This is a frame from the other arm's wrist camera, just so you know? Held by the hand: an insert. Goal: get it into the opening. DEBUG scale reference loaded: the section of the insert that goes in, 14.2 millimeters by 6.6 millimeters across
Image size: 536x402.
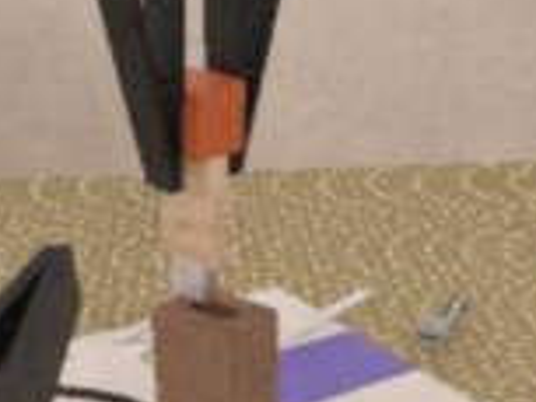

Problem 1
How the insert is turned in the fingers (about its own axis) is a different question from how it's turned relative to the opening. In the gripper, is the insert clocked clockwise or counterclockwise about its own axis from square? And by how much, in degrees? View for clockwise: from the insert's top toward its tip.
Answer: Can't tell exactly from this view: somewhere between 10.0° clockwise and 23.0° counterclockwise. I'd look again from closer, or from another side.

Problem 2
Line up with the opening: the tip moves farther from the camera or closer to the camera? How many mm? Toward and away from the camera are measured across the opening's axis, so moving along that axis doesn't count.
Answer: Hard to tell from this view: somewhere between 13 mm closer and 2 mm closer. I'd look again from closer, or from another side.

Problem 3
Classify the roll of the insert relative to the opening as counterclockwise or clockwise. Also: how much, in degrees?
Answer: Unclear from this view: probably between 6.0° clockwise and 26.0° counterclockwise. I'd look again from closer, or from another side.

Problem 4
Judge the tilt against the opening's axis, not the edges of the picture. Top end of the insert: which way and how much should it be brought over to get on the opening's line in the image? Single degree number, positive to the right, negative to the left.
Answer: -2.2°

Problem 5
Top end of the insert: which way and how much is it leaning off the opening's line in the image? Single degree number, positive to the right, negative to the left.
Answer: 2.2°

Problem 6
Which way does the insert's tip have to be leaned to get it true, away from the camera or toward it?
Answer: Toward

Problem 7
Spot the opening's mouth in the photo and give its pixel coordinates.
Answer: (213, 308)

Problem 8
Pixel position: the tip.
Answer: (195, 293)

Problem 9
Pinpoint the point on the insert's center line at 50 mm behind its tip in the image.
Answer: (194, 122)

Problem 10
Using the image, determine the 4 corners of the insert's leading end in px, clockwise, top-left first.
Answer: (170, 289), (186, 282), (220, 297), (204, 304)

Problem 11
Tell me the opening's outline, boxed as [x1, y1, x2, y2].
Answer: [182, 296, 245, 320]

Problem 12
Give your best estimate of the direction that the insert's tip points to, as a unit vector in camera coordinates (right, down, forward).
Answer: [-0.05, 0.91, 0.41]

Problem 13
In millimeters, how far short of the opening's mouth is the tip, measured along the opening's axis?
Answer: 3 mm

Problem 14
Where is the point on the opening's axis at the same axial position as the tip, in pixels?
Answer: (213, 299)

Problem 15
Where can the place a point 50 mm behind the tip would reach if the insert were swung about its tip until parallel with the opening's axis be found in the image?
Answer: (186, 118)
